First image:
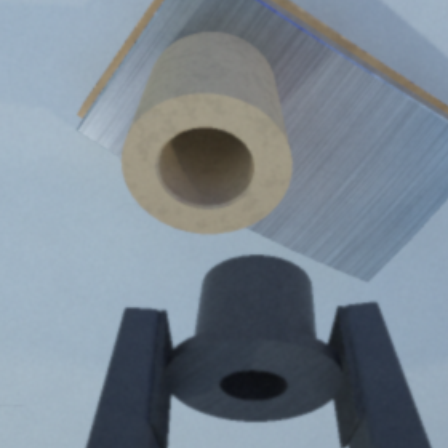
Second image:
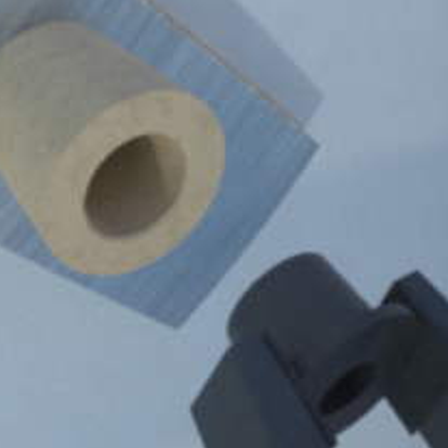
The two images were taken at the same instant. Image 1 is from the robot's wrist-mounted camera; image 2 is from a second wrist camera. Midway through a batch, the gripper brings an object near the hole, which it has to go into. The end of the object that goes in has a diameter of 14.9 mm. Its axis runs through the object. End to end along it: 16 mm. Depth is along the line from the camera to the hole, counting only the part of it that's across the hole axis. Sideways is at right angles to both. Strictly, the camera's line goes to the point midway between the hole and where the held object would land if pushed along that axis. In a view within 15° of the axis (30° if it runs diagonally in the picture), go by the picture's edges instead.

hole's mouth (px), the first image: (206, 169)
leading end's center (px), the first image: (256, 290)
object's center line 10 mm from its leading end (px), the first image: (255, 346)
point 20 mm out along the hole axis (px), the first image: (201, 240)
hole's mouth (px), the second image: (139, 188)
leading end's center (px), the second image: (279, 302)
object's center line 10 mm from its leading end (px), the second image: (320, 354)
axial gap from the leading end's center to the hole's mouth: 27 mm
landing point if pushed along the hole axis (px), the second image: (177, 204)
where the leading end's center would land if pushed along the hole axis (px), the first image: (249, 188)
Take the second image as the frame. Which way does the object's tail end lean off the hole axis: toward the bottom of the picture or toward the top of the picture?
down
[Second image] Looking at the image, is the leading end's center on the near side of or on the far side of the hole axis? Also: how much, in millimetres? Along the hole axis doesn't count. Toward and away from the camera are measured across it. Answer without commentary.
8 mm to the far side
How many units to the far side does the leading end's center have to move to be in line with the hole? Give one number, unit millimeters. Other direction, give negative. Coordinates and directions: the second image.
-8
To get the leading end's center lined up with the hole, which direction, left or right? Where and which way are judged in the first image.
left
